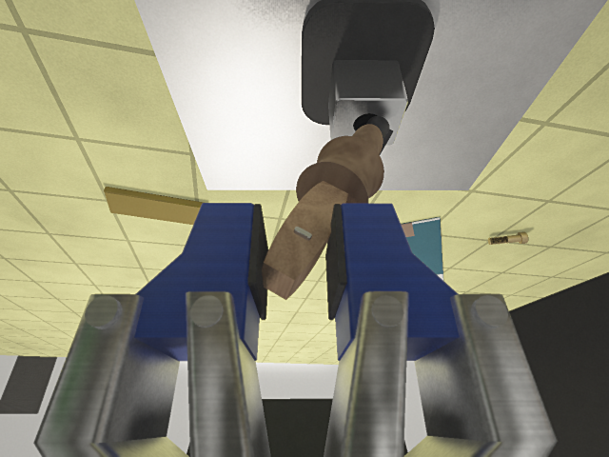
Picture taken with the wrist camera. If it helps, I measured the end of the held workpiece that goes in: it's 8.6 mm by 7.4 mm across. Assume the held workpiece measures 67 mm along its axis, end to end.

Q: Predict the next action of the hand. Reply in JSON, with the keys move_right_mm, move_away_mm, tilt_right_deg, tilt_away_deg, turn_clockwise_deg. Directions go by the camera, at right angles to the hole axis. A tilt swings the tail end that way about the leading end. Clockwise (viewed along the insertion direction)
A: {"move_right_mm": -3.4, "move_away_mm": -0.2, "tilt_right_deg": 21, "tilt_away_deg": 22, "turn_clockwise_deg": -10}
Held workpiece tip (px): x=378, y=126
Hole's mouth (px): x=366, y=124
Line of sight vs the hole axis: 44°
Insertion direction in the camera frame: [0.00, -0.86, 0.51]
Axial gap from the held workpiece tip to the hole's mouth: 2 mm
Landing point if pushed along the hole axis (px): x=377, y=122
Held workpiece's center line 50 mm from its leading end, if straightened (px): x=403, y=274
